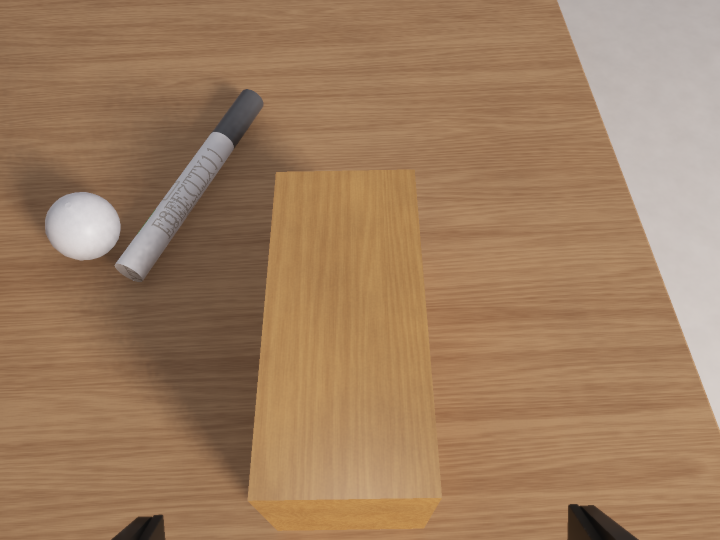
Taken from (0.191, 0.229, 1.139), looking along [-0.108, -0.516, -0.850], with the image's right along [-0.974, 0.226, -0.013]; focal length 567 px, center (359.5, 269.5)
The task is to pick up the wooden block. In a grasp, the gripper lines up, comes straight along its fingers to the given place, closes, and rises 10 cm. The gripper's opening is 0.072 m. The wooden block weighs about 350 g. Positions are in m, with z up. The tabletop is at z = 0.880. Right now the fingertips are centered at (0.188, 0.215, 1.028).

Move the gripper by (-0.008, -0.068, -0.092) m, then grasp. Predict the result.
It's held firmly, and lifts cleanly.

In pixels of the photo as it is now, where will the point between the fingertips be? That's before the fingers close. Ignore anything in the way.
(346, 366)

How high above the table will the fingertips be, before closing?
0.056 m

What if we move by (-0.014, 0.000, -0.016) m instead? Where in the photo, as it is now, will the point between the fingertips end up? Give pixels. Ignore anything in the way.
(430, 521)

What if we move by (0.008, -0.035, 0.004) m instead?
(290, 353)

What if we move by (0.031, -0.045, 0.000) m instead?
(175, 342)

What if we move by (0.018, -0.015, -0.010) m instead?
(265, 478)

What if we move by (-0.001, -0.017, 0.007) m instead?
(348, 422)

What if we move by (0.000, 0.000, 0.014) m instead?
(365, 514)
